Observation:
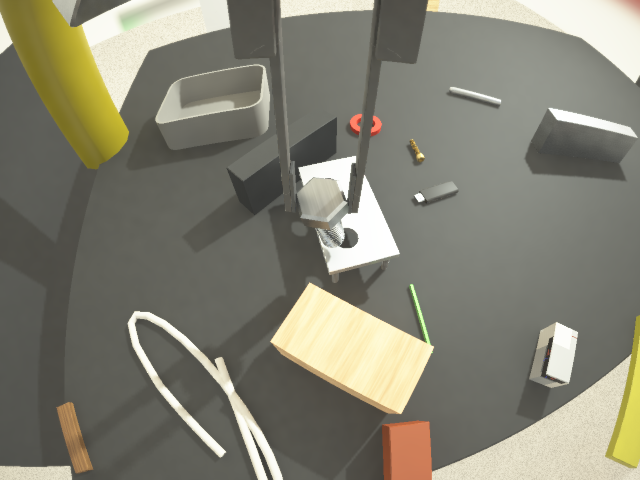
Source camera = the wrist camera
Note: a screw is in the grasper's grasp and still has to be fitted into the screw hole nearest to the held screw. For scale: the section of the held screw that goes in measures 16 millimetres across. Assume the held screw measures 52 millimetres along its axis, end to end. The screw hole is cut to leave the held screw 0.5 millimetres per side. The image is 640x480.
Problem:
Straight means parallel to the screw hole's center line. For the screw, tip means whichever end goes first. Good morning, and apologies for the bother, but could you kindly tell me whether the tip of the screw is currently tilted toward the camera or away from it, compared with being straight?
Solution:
Away
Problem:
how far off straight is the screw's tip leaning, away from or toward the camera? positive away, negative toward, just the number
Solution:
+8°
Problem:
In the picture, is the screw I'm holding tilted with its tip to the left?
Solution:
No
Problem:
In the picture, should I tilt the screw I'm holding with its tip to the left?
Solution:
Yes
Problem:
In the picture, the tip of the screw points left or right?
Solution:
right
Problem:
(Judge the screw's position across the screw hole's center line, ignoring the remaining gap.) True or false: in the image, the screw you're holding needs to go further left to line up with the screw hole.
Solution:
False
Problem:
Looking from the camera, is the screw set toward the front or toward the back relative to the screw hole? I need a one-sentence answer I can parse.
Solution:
It is set toward the front.
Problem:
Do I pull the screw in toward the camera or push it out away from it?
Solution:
Push it out away from the camera, 5.1 mm.
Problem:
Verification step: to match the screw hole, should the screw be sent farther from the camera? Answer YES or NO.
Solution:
YES
